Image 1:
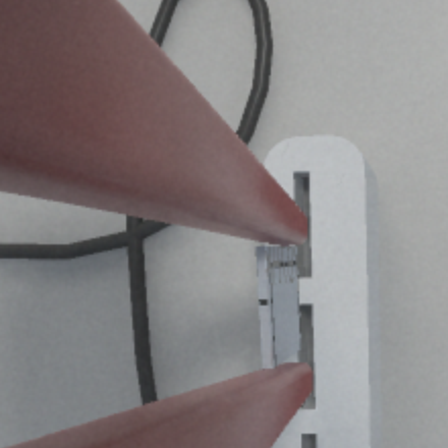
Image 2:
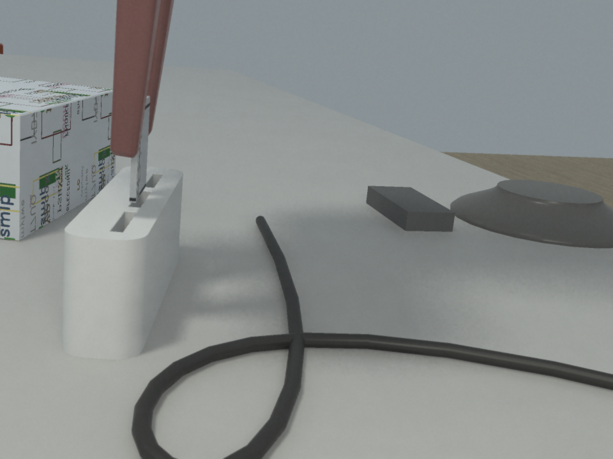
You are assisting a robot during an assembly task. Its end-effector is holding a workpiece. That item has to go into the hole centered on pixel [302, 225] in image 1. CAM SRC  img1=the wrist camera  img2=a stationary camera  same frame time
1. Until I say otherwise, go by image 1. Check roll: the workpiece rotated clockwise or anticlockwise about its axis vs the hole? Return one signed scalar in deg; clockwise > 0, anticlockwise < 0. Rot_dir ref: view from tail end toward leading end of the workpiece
-1

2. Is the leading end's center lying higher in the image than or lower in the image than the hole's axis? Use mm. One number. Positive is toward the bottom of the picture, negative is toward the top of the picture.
17.3

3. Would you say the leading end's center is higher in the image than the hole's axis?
No

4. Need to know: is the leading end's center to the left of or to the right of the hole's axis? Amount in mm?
Left, 1.0 mm

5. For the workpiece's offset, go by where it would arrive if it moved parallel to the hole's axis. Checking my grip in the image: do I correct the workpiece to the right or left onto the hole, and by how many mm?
Right, 1.0 mm

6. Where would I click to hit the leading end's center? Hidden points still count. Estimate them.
(294, 297)

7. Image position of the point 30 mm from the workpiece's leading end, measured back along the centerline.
(266, 307)

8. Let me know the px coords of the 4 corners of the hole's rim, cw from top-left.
(293, 172), (309, 171), (311, 278), (295, 278)

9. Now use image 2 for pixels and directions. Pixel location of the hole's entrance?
(123, 221)

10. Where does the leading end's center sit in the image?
(137, 194)

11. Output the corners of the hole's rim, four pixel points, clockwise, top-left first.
(125, 210), (136, 211), (122, 232), (109, 231)

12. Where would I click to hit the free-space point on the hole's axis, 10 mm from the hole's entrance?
(125, 190)

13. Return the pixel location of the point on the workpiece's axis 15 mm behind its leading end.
(139, 150)

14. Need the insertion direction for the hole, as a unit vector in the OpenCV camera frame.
[-0.10, 0.96, 0.26]

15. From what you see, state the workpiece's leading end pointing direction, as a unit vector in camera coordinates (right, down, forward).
[-0.10, 0.96, 0.26]

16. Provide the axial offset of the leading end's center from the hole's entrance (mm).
4.9 mm

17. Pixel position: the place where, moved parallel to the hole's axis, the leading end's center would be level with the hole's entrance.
(137, 208)

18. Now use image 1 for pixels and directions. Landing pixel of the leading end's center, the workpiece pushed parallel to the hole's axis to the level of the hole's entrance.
(298, 296)

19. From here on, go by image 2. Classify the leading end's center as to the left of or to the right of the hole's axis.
Right

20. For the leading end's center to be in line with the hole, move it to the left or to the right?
Left

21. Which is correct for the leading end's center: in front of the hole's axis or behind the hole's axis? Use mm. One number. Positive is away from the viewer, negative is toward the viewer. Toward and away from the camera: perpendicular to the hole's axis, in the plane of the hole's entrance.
16.8

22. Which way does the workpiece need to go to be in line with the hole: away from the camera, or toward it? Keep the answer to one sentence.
It needs to go toward the camera.
